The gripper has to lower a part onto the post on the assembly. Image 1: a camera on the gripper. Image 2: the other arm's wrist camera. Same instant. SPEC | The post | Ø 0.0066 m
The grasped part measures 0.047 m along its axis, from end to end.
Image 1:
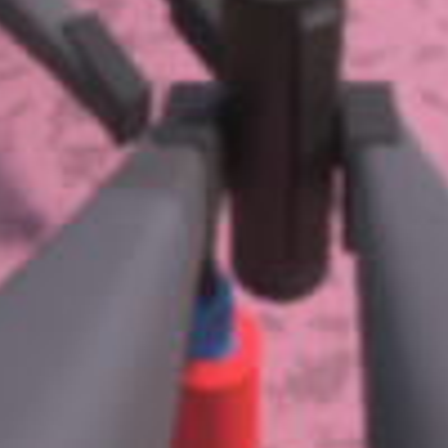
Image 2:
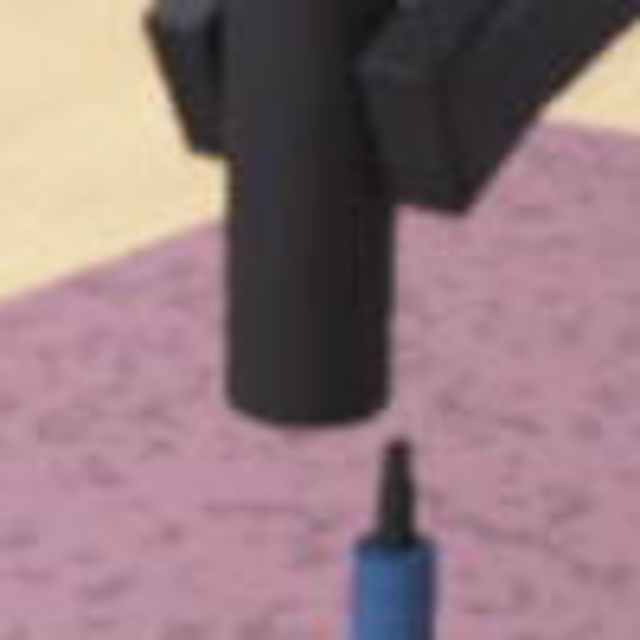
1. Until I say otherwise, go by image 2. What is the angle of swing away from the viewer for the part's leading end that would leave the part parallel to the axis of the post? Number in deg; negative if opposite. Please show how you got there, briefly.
If it were straight, the part would be seen about 69° from end-on
It's seen about 67° from end-on
Its rear end leans 69 - 67 = 2° toward the viewer, so its leading end points away from the viewer
Answer: -2
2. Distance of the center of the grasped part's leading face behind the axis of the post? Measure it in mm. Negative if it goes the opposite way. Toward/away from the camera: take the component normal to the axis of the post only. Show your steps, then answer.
Image 2: leading end at (308, 400), post at (397, 443)
Image 1: leading end at (280, 262), post at (207, 253)
Let g be the gap along the axis, d the offset away from image 2's camera, and s the offset to the right in image 2
s ≈ -6.3 mm
In image 2 it looks 2.9 mm out along the axis: 0.93 g + 0.38 d + 0.01 s = 2.9
In image 1 it looks -1.4 mm out along the axis: 0.57 g - 0.72 d - 0.39 s = -1.4
Solving: g = 0.8 mm, d = 6.0 mm
Answer: 6.0
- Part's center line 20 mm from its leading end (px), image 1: (281, 149)
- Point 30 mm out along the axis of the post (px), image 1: (202, 79)
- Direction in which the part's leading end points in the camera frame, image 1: [-0.02, 0.72, 0.70]
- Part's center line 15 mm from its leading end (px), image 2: (311, 194)
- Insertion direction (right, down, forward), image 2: [0.01, 0.89, 0.45]
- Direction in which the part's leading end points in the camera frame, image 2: [0.01, 0.88, 0.48]
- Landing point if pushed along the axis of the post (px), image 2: (308, 410)
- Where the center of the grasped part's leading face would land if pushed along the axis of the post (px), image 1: (280, 266)
